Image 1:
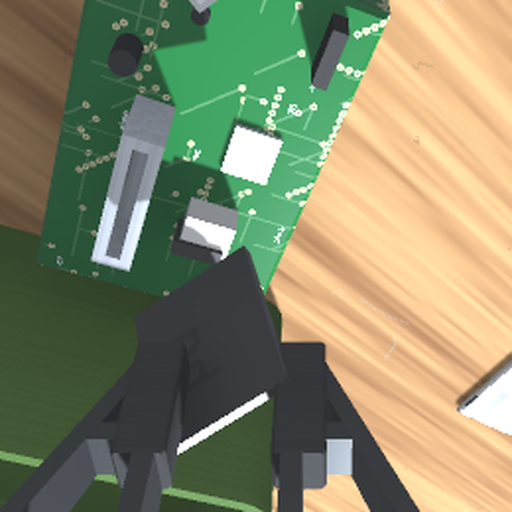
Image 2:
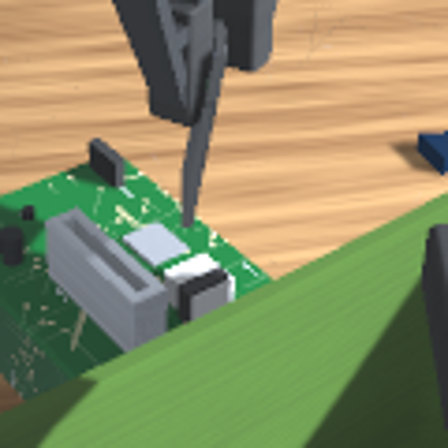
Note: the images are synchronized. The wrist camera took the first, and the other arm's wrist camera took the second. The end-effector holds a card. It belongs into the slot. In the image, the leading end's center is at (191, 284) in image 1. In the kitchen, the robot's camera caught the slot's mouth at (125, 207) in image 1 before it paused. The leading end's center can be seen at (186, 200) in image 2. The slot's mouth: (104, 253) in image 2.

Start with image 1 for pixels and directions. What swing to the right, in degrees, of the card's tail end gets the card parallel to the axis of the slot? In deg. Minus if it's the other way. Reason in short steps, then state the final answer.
Leading end at (191, 284)
30 mm back along its center line: (221, 412)
If it were straight, that would be at (166, 416)
The difference has a component of 51.4 px to the right
At about 6.67 px/mm, that's 51.4 / 6.67 = 7.7 mm
Its tail end leans asin(7.7 / 30) = 15° that way, so its leading end points to the left
Answer: -15

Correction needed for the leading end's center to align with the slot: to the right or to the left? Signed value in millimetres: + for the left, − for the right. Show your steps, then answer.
Leading end at (191, 284), slot at (125, 207)
Gap along the axis ≈ 9.2 mm
Pushed straight in, it lands at (197, 251)
Its miss has a component of 80.2 px to the right
Scale that way ≈ 5.6 px/mm
Offset = 80.2 / 5.6 = 14.3 mm
Answer: +14.3

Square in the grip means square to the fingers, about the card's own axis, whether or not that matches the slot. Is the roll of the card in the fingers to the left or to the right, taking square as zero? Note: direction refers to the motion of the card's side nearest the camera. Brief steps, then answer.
Across its leading end, its midline runs from (137, 318) to (246, 248)
Square in the fingers, that would run from (123, 296) to (257, 272)
So it's rolled about 30° to the left
Answer: Left

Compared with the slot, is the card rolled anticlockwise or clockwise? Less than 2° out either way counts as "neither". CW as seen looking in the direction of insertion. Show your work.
Across its leading end, its midline runs from (137, 318) to (246, 248)
Matched to the slot, that would run from (175, 332) to (209, 230)
So it's rolled about 39° clockwise
Answer: Clockwise

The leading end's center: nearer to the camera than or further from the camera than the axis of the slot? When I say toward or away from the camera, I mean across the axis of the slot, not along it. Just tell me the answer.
Further

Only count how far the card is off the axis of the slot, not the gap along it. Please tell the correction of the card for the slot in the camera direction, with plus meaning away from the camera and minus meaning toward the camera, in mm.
-5.9 mm
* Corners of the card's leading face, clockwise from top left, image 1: (134, 315), (243, 244), (249, 251), (141, 321)
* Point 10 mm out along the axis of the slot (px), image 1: (114, 242)
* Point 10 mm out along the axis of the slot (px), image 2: (103, 210)
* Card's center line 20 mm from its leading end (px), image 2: (206, 98)
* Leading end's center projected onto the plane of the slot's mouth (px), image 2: (184, 239)
